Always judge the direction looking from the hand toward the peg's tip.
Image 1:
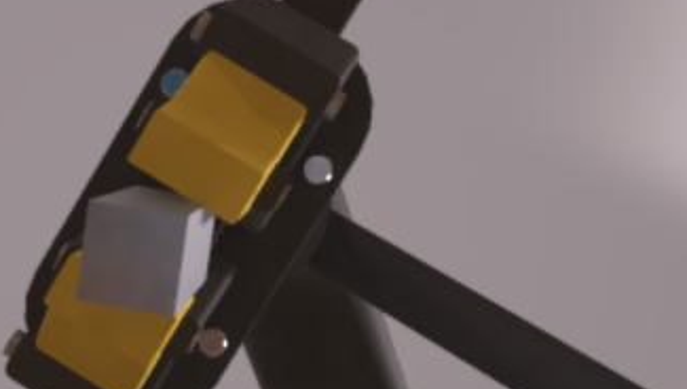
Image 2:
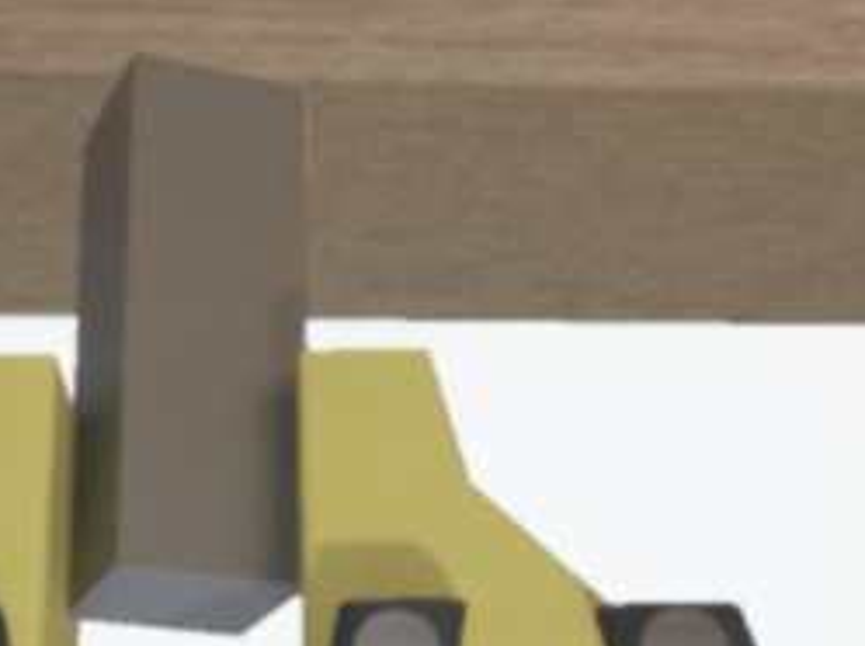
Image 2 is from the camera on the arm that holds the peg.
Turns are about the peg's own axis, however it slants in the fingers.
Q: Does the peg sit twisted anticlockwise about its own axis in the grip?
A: no
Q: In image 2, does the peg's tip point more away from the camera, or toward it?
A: away
